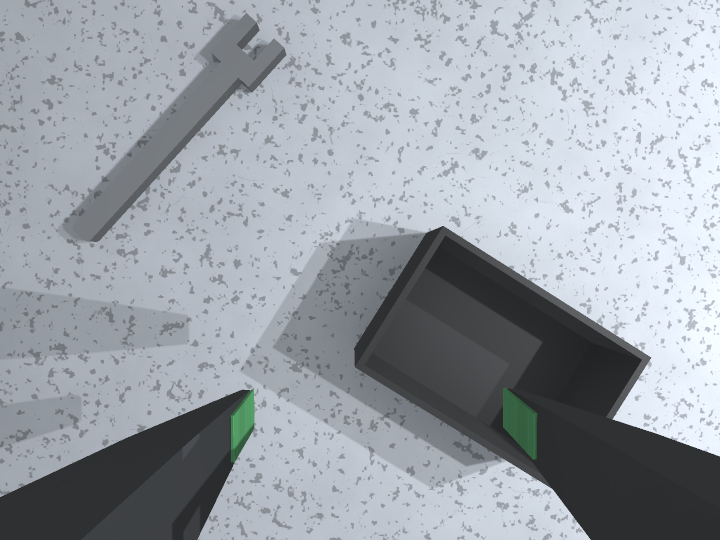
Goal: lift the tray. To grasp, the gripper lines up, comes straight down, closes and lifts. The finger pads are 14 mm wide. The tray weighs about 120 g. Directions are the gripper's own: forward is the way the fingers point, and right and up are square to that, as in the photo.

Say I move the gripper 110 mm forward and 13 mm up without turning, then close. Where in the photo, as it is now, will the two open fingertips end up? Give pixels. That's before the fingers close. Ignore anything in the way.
[297, 324] and [437, 324]

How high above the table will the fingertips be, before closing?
28 mm

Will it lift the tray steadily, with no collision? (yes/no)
yes
